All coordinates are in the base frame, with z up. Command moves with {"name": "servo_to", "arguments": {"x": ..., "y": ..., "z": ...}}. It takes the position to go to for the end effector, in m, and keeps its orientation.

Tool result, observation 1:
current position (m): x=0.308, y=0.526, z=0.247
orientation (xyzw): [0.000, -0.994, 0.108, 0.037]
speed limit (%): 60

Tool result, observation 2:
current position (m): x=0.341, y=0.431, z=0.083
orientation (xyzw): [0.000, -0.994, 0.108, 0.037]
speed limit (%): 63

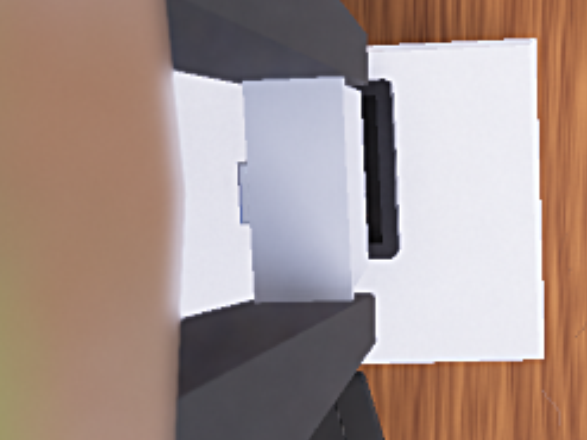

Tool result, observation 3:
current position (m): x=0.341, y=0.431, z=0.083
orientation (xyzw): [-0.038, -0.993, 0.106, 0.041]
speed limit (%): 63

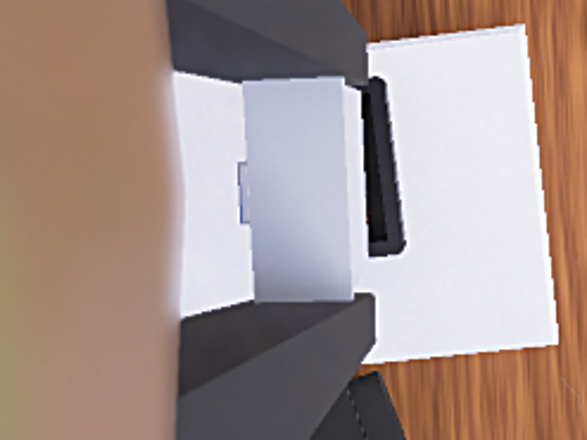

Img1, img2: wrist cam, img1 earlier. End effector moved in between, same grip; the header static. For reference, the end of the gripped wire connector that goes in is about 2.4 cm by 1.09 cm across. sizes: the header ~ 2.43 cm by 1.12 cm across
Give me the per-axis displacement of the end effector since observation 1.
x=0.033, y=-0.095, z=-0.164

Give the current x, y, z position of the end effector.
x=0.341, y=0.431, z=0.083
